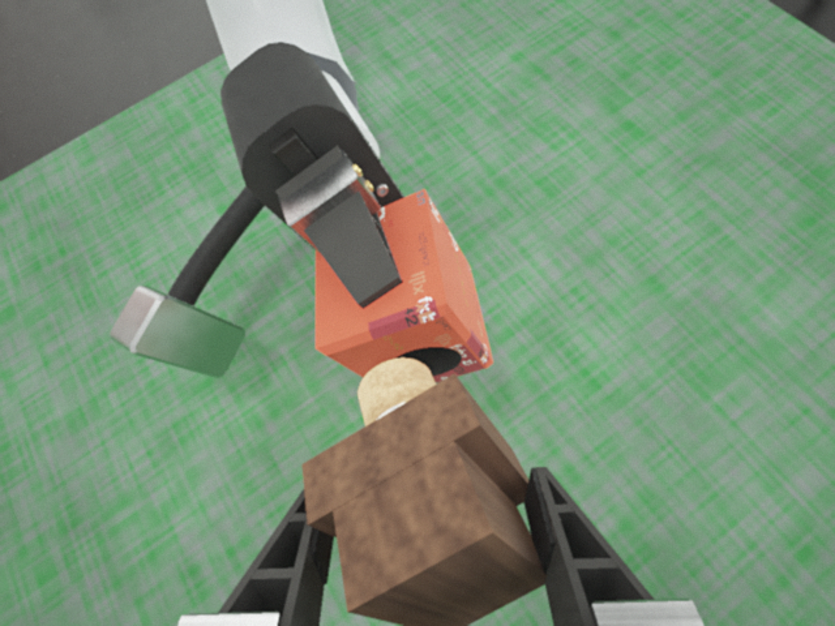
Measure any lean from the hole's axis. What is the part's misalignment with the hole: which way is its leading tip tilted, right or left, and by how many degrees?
Left, 11 degrees
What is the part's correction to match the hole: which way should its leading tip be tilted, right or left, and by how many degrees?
Right, 11 degrees
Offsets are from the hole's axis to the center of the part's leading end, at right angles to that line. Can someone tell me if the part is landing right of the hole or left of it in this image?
It's landing left of it.
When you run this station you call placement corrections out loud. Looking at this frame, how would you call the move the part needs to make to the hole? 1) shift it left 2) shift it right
2
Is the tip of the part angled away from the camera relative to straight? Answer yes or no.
yes
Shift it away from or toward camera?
Away
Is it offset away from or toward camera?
Toward
